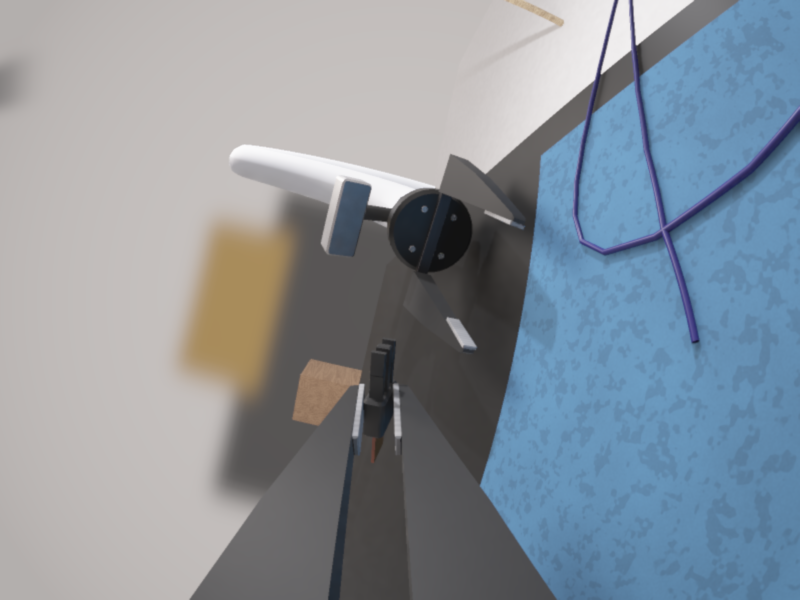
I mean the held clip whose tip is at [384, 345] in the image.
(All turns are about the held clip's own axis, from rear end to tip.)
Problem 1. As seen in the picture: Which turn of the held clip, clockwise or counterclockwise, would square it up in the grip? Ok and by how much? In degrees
Counterclockwise, 14°
